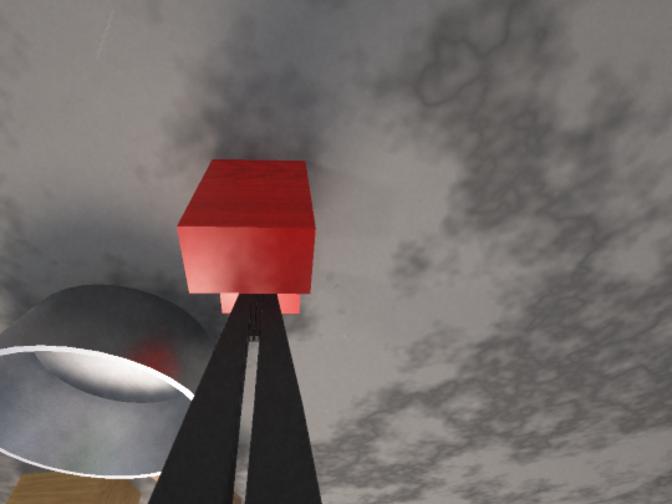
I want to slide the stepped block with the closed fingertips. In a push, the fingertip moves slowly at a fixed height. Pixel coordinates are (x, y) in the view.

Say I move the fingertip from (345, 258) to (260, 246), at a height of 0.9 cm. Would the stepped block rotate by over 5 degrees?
Yes

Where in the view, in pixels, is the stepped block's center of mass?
(257, 237)
